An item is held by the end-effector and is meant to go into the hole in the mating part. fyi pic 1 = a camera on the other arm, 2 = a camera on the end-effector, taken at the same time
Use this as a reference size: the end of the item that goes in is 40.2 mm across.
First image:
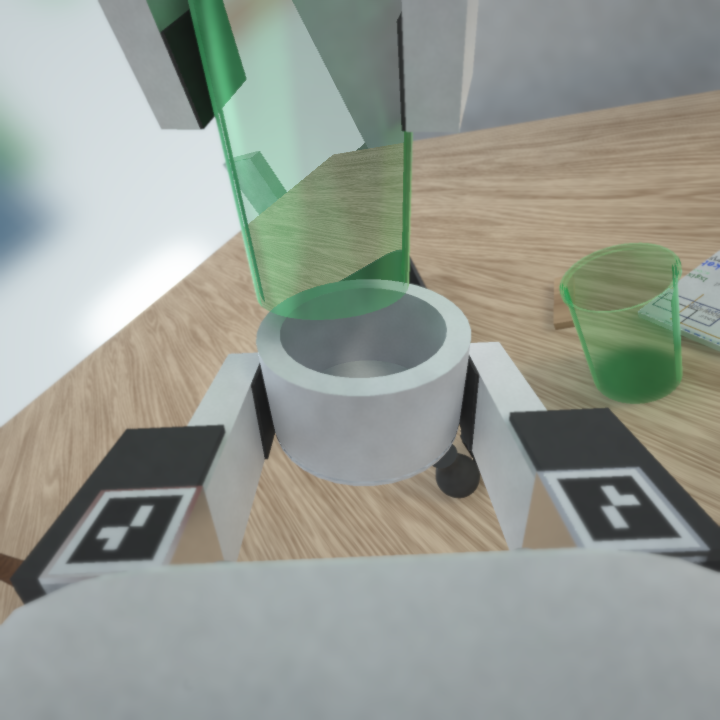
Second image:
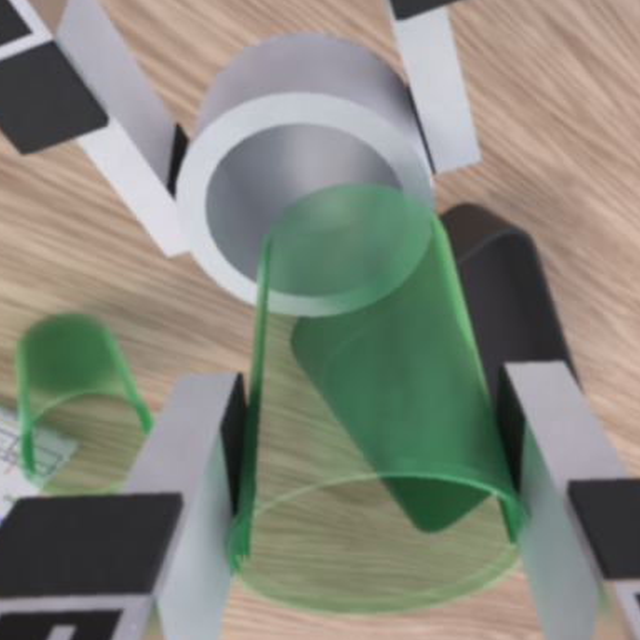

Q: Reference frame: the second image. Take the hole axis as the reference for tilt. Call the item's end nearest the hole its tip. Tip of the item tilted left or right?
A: Left

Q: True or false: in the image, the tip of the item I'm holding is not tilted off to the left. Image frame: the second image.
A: False

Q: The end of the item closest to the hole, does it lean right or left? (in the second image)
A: It leans left.

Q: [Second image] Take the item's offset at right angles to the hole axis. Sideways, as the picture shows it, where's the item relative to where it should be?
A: Too far right

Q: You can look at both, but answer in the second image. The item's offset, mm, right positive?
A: 11 mm

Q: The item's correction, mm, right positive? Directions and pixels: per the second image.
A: -11 mm

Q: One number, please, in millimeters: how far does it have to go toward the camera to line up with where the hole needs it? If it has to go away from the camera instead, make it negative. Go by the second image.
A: +6 mm

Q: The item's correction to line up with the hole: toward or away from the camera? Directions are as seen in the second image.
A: Toward

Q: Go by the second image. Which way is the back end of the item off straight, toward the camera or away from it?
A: Away from the camera, by 4°.
